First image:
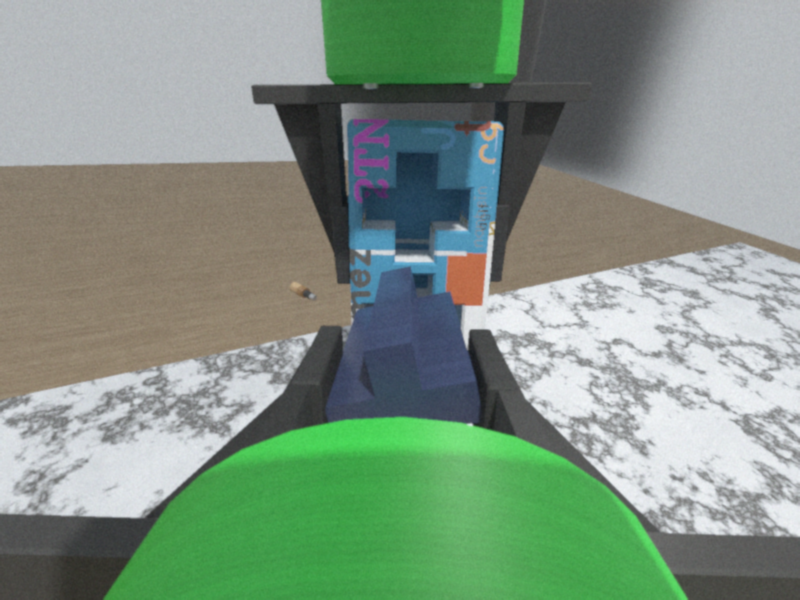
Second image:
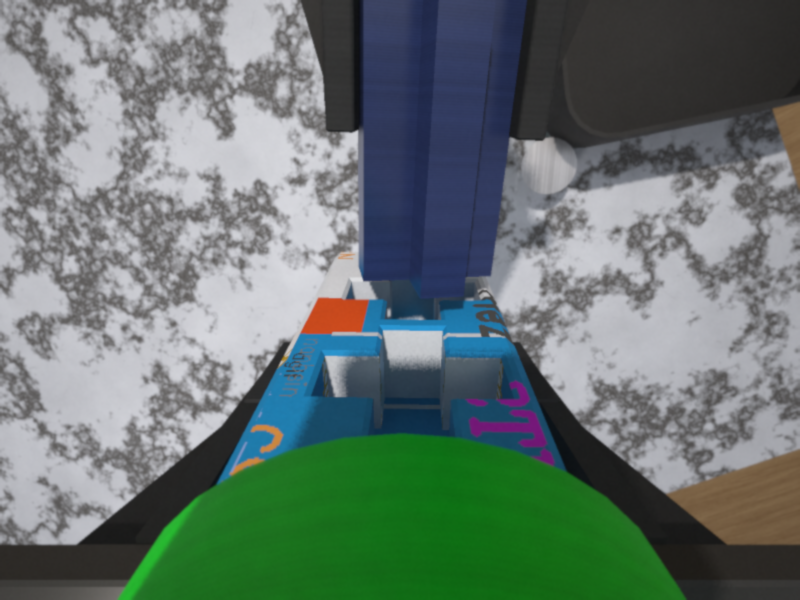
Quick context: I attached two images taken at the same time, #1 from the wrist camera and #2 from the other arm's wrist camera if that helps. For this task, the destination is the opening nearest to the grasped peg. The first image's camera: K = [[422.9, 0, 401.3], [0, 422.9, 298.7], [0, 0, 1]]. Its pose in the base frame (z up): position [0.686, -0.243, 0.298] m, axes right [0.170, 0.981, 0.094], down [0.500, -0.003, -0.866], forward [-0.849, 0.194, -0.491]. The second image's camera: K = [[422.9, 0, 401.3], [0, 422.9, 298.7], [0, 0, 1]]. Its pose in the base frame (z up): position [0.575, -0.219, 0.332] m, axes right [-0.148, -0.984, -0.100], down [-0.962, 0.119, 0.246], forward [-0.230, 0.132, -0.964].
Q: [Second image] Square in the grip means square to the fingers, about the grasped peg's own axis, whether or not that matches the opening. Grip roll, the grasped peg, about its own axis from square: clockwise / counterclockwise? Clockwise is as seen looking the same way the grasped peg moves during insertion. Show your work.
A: Across its tip, its midline runs from [360, 273] to [483, 269]
Square in the fingers, that would run from [360, 268] to [487, 274]
So it's rolled about 13° counterclockwise
Answer: Counterclockwise

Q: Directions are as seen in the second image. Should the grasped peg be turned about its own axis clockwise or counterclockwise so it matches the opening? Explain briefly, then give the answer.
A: Across its tip, its midline runs from [360, 273] to [483, 269]
Matched to the opening, that would run from [360, 268] to [487, 274]
So it's rolled about 13° counterclockwise
Answer: Clockwise

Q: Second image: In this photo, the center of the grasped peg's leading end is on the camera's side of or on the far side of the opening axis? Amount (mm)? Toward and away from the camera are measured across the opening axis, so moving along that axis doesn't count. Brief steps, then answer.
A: The second image: tip at [424, 271], opening at [413, 288]
The first image: tip at [406, 313], opening at [412, 322]
Let g be the gap along the axis, d the offset away from the second image's camera, and s the offset to the right in the second image
s ≈ 3.1 mm
In the second image it looks 4.7 mm out along the axis: 0.92 g + 0.39 d - 0.01 s = 4.7
In the first image it looks -3.7 mm out along the axis: 0.39 g + 0.91 d - 0.14 s = -3.7
Solving: g = 8.1 mm, d = -7.1 mm
Answer: Camera's side, 7.1 mm

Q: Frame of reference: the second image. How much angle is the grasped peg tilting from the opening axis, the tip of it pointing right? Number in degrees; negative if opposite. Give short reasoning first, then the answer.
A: Tip at [424, 271]
50 mm back along its center line: [437, 68]
If it were straight, that would be at [428, 68]
The difference has a component of 9.1 px right
At about 4.34 px/mm, that's 9.1 / 4.34 = 2.1 mm
Its tail end leans asin(2.1 / 50) = 2° that way, so its tip points left
Answer: -2
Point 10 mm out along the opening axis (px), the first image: [414, 333]
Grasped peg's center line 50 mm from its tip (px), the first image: [404, 383]
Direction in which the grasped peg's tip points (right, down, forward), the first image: [0.02, -0.33, 0.94]
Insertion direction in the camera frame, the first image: [-0.02, -0.33, 0.94]
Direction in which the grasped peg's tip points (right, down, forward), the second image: [-0.04, 0.91, 0.42]
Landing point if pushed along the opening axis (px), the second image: [423, 297]
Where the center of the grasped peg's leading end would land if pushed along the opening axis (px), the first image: [405, 306]

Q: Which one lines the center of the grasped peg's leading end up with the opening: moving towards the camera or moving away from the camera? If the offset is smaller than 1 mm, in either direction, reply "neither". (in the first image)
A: Away
